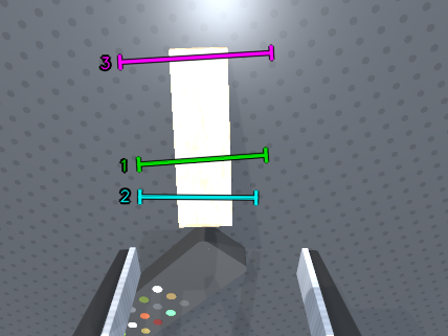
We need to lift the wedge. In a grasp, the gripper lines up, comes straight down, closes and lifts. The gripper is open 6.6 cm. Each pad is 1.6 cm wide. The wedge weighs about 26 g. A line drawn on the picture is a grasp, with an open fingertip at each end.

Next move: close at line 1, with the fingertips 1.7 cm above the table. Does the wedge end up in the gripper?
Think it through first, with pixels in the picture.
Open fingertips: [138, 164] and [265, 155]
Way in: clear.
The fingers overlap it by 1.2 cm from their tips.
Width at the pads: 2.7 cm
Once gripped, the pads press on it head-on.
Weight: about 26 g
Center of mass: [204, 154], 0.1 cm horizontally from the middle of where it's gripped
The pads can hold that.
Answer: Yes
